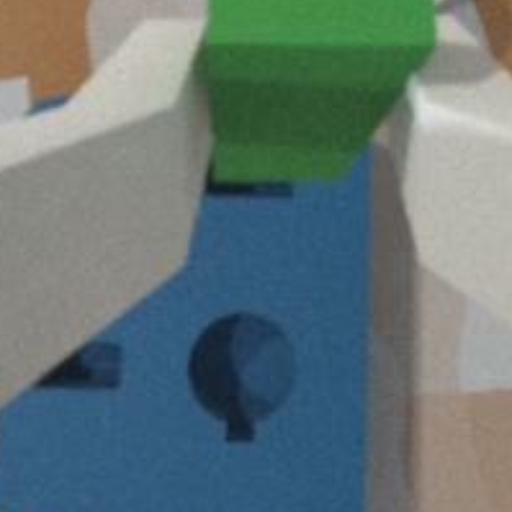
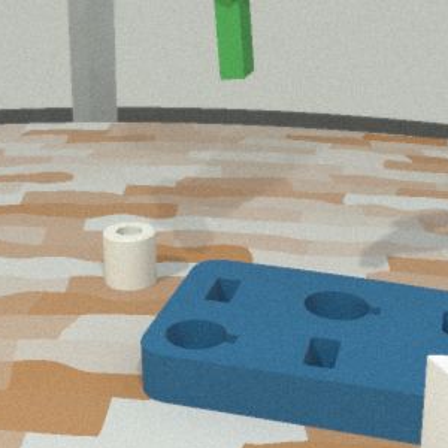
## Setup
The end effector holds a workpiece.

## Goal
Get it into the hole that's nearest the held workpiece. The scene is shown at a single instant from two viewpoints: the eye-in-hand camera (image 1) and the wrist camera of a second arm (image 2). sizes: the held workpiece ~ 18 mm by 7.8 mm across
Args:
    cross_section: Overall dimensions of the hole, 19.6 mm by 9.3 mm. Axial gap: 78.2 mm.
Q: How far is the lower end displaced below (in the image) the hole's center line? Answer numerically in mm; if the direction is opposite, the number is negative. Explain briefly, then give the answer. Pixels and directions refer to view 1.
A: Lower end at (277, 154), hole at (249, 176)
Gap along the axis ≈ 78.2 mm
Pushed straight in, it lands at (259, 189)
Its miss has a component of 13.3 px toward the bottom of the picture
Scale that way ≈ 4.51 px/mm
Offset = 13.3 / 4.51 = 2.9 mm
Final answer: 2.9
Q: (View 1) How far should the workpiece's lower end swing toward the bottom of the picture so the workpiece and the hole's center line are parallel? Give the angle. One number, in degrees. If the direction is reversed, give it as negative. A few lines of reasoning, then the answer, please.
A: Lower end at (277, 154)
50 mm back along its center line: (305, 55)
If it were straight, that would be at (304, 101)
The difference has a component of 46.1 px toward the top of the picture
At about 10.5 px/mm, that's 46.1 / 10.5 = 4.4 mm
Its tail end leans asin(4.4 / 50) = 5° that way, so its lower end points toward the bottom of the picture
Final answer: -5
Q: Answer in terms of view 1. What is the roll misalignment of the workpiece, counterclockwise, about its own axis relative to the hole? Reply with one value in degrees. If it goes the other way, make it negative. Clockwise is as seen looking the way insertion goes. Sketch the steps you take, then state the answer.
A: Across its lower end, its midline runs from (214, 154) to (339, 154)
Matched to the hole, that would run from (214, 152) to (339, 156)
So it's rolled about 2° counterclockwise
Final answer: 2
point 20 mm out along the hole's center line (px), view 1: (251, 168)
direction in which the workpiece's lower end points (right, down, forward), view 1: [-0.09, 0.23, 0.97]
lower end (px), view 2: (237, 75)
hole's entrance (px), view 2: (223, 289)
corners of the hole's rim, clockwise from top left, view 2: (218, 277), (242, 280), (229, 302), (203, 299)
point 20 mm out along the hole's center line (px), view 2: (224, 238)
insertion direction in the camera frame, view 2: [0.00, 0.82, 0.58]
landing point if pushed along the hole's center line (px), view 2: (232, 288)
